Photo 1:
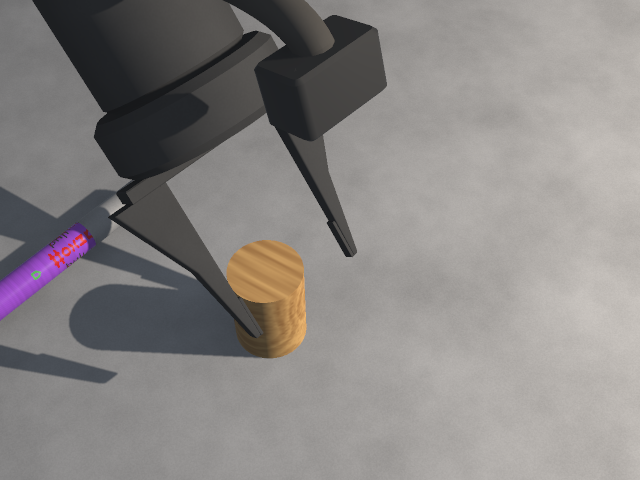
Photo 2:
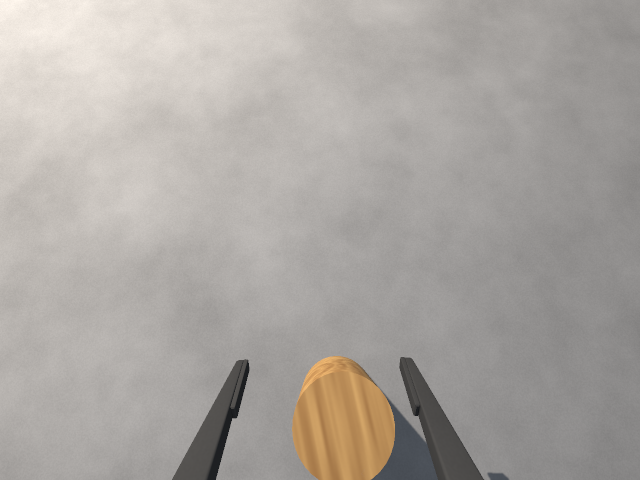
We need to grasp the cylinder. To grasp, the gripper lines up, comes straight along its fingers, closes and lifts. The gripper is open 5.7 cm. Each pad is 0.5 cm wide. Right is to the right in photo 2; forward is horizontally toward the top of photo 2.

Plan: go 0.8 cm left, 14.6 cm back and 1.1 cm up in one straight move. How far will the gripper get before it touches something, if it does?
All the way
